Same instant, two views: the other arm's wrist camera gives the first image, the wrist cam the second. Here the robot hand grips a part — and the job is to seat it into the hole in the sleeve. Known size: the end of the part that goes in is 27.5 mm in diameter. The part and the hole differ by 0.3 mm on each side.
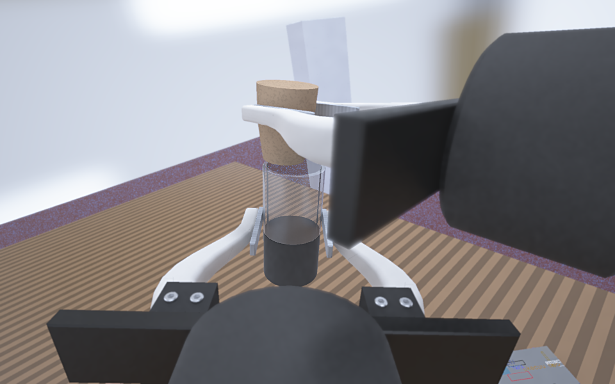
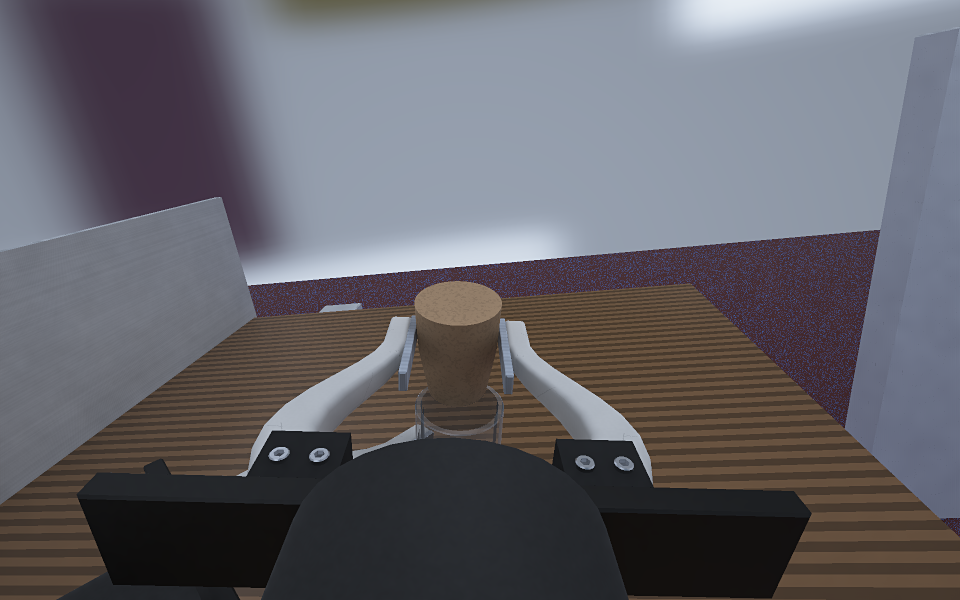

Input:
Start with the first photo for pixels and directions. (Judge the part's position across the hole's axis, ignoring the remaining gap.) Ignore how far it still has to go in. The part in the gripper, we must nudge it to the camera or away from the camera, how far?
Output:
To the camera, 4 mm.
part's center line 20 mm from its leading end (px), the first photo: [285, 119]
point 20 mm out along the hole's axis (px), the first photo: [295, 126]
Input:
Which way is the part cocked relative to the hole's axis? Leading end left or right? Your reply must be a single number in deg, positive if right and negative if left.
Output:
-2
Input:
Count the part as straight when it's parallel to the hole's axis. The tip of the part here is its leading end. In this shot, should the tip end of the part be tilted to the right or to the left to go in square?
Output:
It should be tilted to the right.
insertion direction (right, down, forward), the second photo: [-0.04, 0.89, 0.45]
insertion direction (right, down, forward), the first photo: [-0.04, 0.91, 0.40]
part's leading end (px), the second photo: [457, 386]
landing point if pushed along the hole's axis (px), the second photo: [457, 391]
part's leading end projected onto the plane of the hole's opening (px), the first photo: [283, 162]
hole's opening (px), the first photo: [294, 165]
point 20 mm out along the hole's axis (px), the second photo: [461, 357]
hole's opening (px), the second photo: [459, 403]
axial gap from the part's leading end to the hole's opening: 0.002 m
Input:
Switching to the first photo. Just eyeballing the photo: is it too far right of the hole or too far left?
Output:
It's too far left.
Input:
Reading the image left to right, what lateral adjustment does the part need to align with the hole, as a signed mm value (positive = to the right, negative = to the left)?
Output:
+6 mm
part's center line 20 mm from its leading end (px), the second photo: [457, 342]
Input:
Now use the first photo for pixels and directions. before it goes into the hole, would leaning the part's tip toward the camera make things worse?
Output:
no
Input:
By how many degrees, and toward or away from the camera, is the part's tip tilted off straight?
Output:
3 degrees, away from the camera.
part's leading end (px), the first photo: [283, 157]
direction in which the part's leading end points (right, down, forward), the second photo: [-0.02, 0.86, 0.50]
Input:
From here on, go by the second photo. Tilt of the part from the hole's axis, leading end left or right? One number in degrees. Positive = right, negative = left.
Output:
+1
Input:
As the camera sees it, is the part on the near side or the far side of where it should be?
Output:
the far side
